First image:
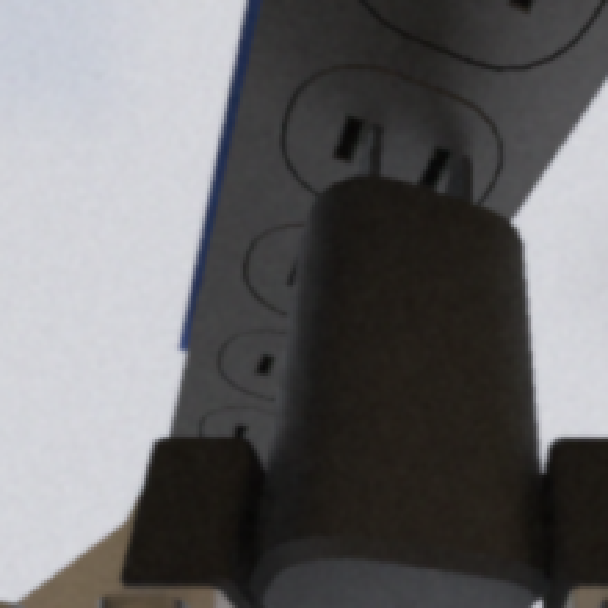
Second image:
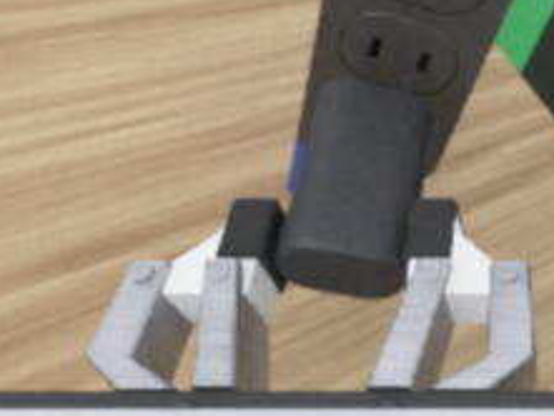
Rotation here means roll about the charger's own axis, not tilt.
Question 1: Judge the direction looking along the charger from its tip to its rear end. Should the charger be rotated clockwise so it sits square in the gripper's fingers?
Yes
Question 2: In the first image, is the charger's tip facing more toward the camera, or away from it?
Away
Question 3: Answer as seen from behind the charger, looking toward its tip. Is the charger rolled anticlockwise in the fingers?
No
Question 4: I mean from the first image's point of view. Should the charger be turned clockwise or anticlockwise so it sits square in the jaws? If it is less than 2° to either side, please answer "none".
Anticlockwise
